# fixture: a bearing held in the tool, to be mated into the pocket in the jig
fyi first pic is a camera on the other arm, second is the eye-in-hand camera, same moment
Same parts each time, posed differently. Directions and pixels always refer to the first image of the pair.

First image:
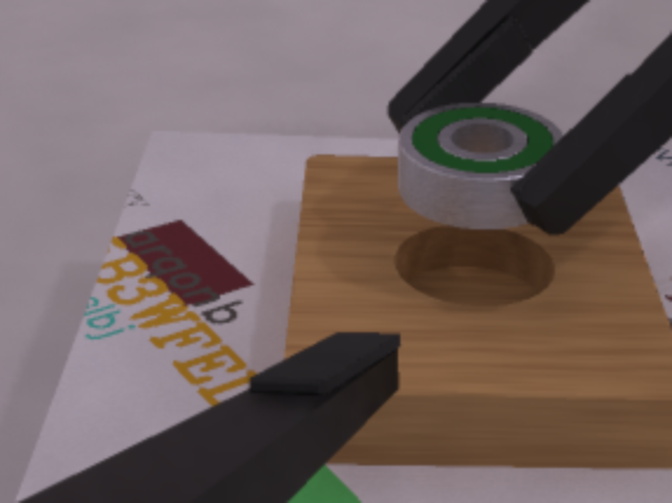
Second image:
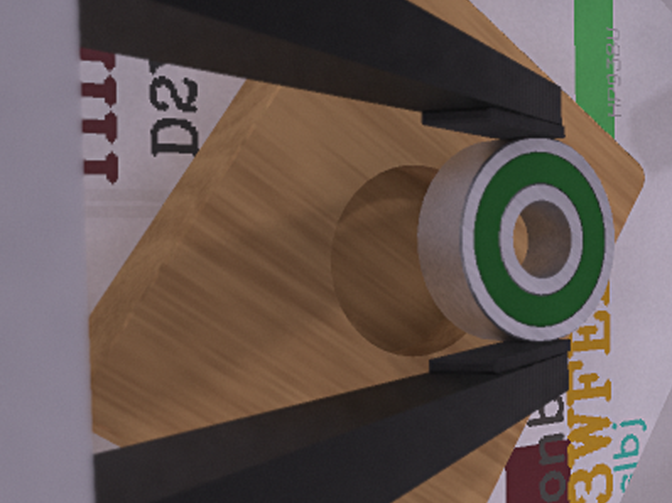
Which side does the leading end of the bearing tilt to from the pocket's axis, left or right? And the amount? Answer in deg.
Right, 2°
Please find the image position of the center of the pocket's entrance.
x=474, y=263
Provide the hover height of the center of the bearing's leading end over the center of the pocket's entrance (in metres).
0.018 m

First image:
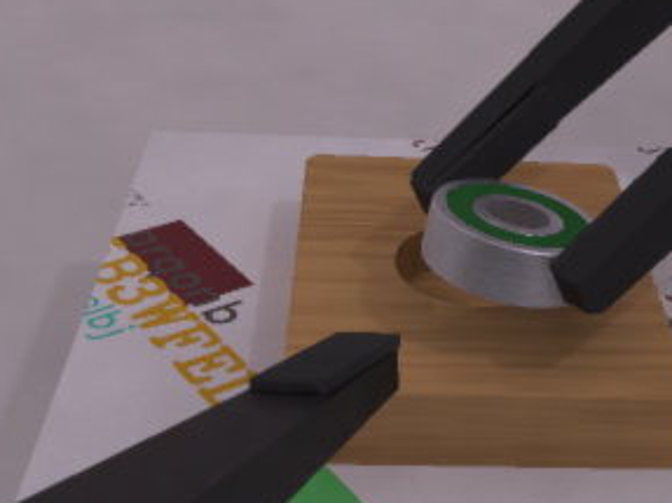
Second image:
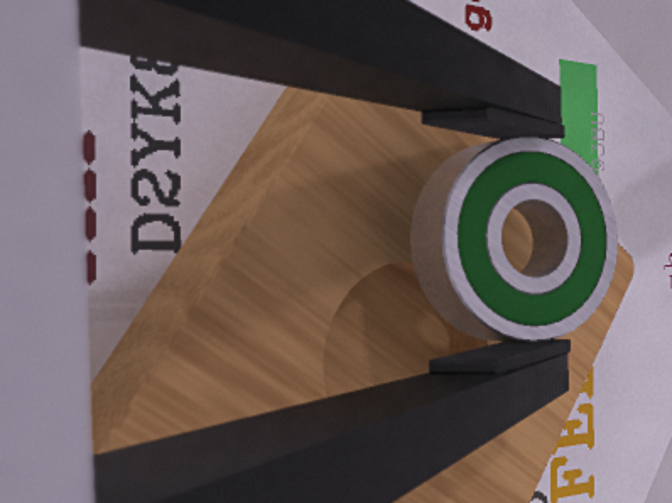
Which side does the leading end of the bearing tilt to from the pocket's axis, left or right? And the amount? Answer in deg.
Left, 8°
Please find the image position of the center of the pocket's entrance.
x=474, y=263
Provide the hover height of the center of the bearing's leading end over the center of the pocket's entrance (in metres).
0.011 m

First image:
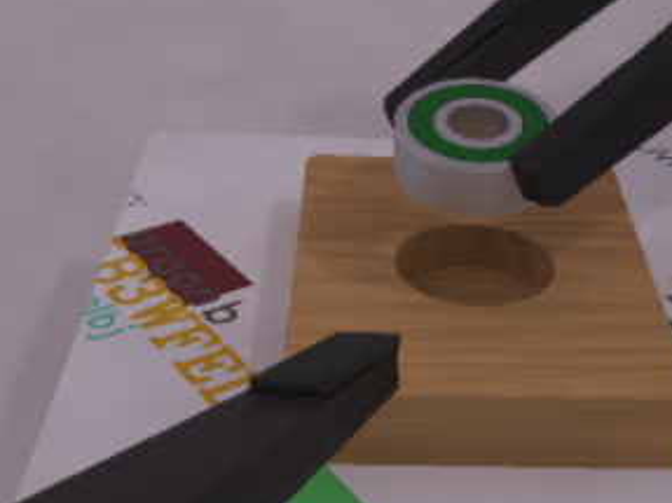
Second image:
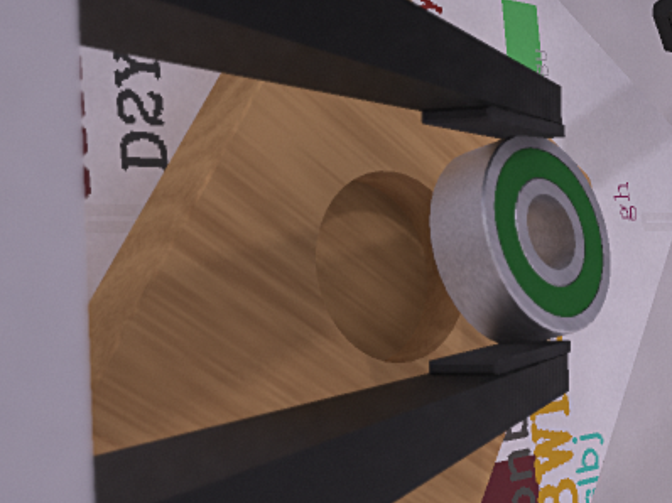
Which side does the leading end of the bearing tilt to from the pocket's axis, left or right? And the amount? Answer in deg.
0°
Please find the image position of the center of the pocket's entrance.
x=474, y=263
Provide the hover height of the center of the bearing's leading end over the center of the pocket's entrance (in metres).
0.020 m

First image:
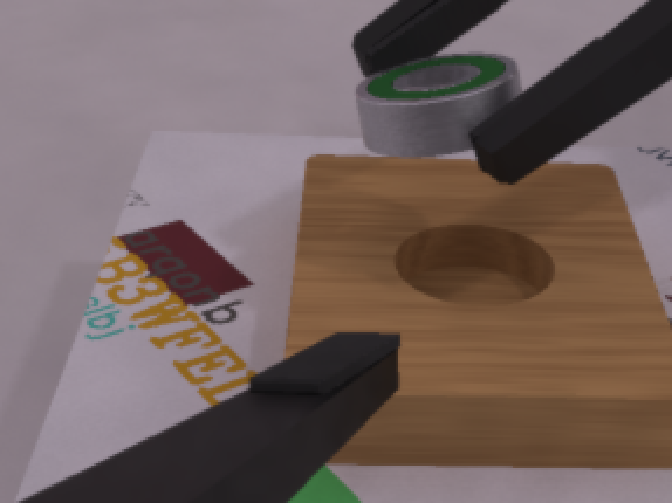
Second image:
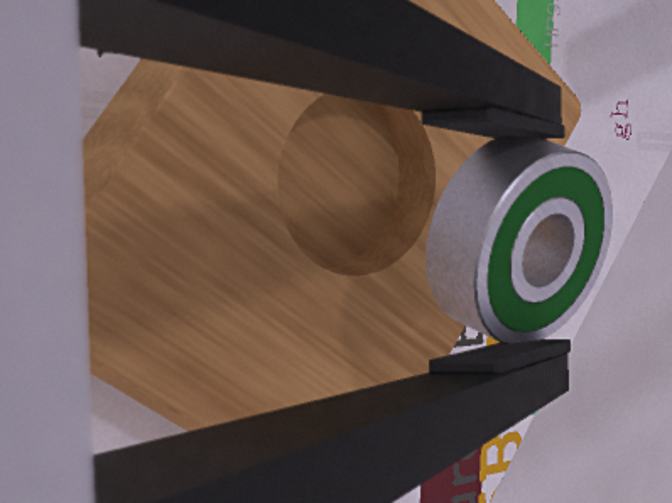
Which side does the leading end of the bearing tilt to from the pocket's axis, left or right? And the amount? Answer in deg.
Right, 13°
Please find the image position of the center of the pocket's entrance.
x=474, y=263
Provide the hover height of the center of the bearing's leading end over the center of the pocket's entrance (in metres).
0.026 m

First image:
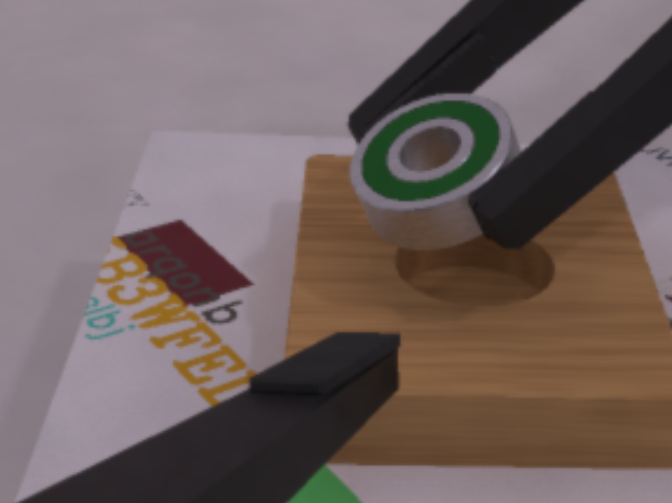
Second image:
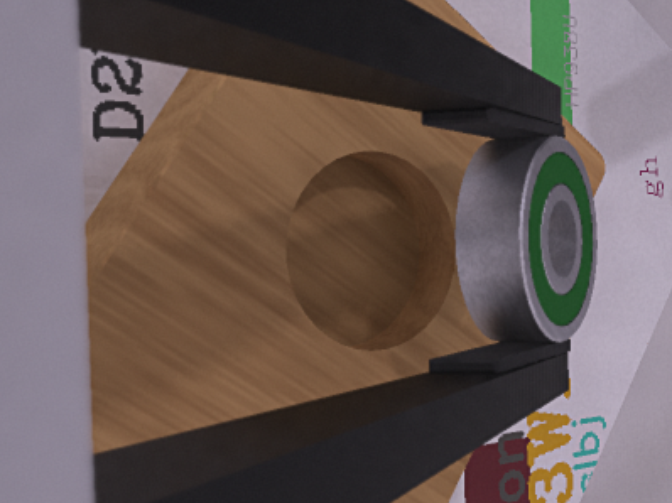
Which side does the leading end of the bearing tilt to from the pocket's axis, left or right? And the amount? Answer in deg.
Right, 20°
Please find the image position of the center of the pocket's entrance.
x=474, y=263
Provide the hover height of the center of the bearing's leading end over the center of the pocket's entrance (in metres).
0.018 m
